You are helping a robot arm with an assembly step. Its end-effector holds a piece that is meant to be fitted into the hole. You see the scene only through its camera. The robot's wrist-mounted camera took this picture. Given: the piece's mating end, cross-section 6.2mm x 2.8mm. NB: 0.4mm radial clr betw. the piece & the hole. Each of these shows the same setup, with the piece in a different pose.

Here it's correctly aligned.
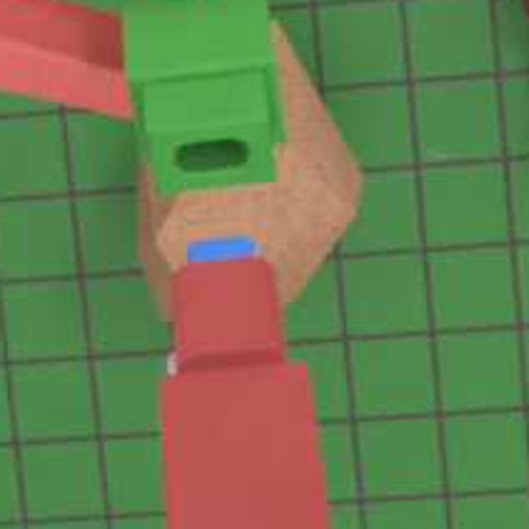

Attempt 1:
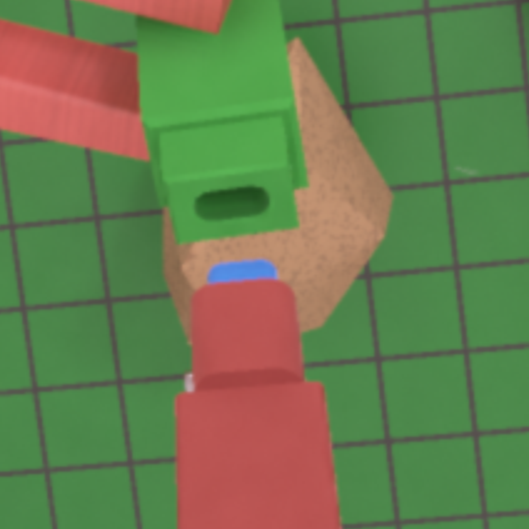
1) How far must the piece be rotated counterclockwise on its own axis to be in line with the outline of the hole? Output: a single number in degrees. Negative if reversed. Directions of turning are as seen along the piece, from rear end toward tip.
+2
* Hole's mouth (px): (231, 206)

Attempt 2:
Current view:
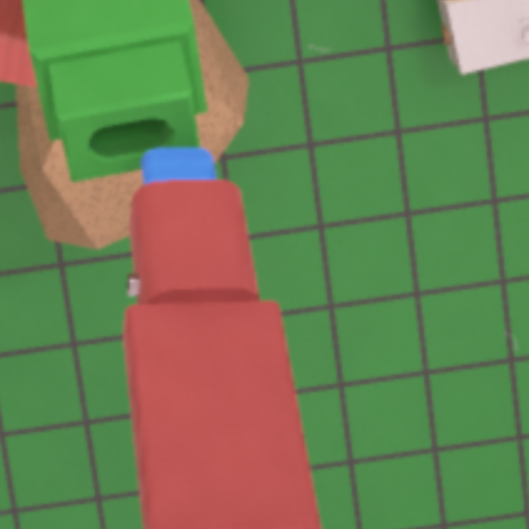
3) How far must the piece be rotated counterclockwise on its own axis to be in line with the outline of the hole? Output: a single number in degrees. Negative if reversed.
+11
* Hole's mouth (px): (130, 140)

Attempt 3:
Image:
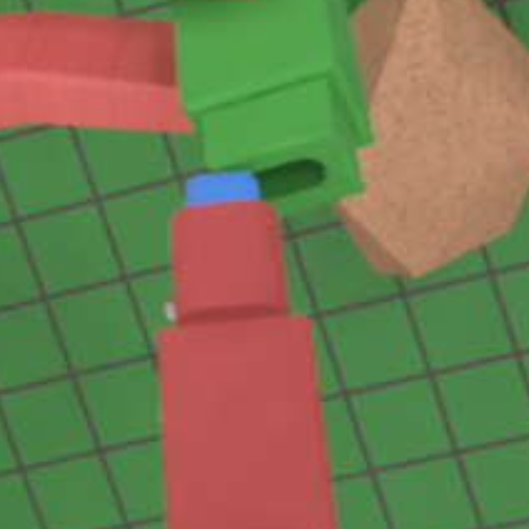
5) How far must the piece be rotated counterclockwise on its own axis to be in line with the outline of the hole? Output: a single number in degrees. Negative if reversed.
+14
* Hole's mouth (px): (285, 182)
